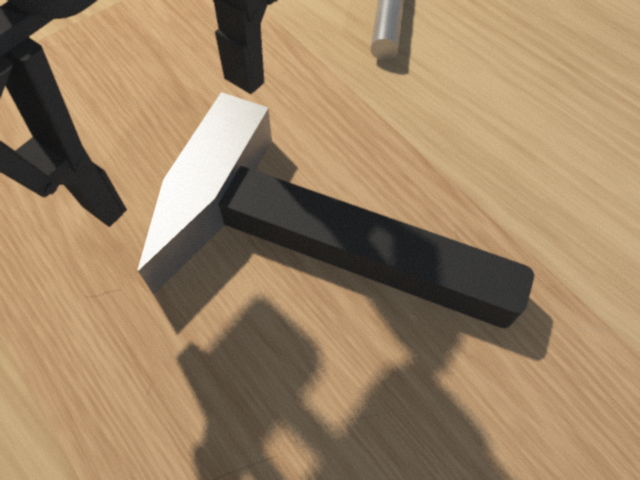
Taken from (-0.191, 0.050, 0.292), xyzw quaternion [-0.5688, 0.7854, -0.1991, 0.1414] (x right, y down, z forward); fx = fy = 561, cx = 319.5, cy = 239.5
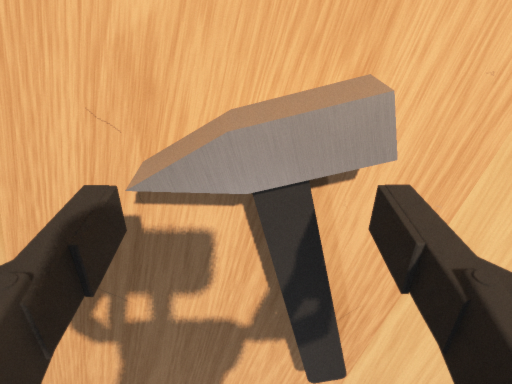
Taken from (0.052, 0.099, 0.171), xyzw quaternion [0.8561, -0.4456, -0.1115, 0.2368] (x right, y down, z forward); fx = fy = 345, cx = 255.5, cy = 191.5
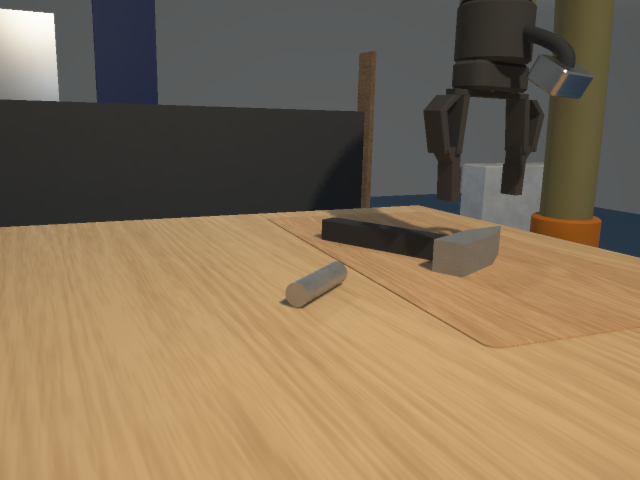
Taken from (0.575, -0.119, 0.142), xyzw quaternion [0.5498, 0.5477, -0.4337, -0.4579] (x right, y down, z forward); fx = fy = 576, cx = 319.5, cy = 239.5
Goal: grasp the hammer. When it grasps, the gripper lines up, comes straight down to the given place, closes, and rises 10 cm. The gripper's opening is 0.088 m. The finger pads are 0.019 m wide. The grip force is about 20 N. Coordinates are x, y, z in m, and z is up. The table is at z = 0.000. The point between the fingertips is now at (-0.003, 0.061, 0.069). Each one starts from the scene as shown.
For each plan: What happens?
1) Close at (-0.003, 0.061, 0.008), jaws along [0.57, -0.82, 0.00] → A finger hits the hammer on the way in.
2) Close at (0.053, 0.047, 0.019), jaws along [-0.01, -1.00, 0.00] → It slips out as the fingers close.
